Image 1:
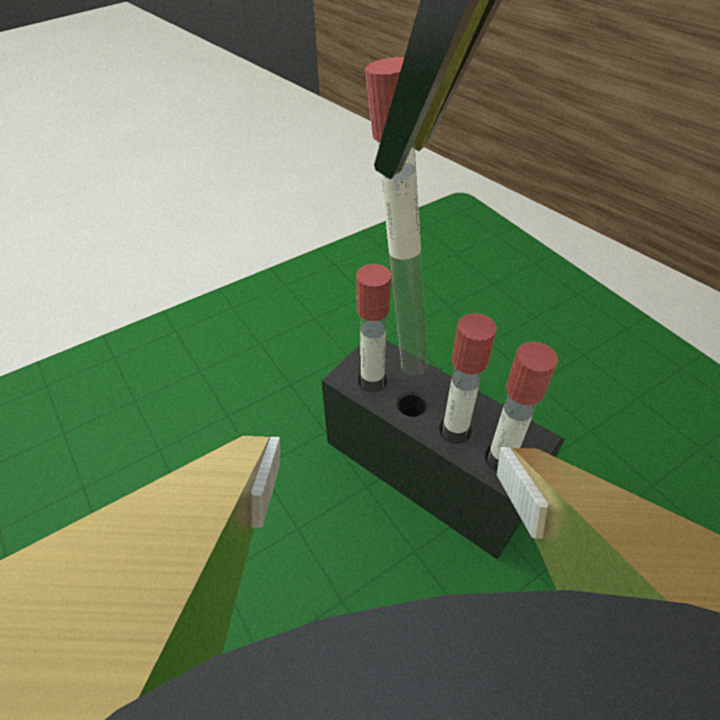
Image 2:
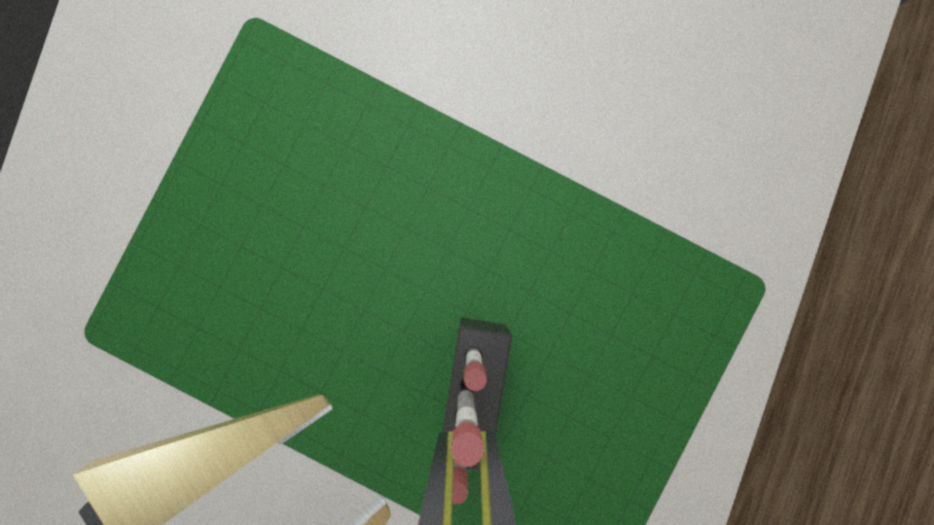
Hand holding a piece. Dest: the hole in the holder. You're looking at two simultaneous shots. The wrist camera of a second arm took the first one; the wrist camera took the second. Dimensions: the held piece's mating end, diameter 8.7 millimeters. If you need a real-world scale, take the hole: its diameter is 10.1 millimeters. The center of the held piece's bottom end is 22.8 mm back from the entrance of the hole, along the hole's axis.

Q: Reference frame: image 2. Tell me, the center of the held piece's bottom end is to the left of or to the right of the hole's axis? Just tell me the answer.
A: Left
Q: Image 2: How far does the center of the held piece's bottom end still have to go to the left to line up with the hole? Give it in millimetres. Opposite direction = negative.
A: -2
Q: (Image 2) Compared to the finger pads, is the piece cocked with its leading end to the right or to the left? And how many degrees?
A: 0 degrees
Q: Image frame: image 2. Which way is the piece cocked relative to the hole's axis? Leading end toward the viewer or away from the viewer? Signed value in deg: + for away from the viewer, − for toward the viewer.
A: 8
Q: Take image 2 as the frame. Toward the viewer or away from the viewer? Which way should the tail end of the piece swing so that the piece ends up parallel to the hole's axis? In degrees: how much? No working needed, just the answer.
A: Away, 8 degrees
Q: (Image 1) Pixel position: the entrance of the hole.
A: [412, 404]
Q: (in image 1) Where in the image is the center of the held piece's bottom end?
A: [414, 367]
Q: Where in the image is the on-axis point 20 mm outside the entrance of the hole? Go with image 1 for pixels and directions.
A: [415, 369]
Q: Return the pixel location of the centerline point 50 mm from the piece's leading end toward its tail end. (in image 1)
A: [404, 238]
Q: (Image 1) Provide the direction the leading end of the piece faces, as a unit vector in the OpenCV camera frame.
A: [0.13, 0.71, 0.69]
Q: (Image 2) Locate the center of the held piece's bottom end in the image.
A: [465, 398]
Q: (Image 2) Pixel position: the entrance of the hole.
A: [468, 386]
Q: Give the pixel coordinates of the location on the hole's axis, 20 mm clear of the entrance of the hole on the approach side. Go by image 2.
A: [468, 396]
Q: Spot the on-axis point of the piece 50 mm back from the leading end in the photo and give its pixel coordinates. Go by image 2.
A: [466, 419]
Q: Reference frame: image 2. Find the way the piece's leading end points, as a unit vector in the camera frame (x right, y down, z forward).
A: [-0.01, 0.14, 0.99]
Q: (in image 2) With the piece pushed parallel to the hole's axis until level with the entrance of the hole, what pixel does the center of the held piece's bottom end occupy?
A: [466, 386]
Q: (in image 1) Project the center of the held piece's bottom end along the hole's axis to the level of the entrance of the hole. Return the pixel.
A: [410, 407]
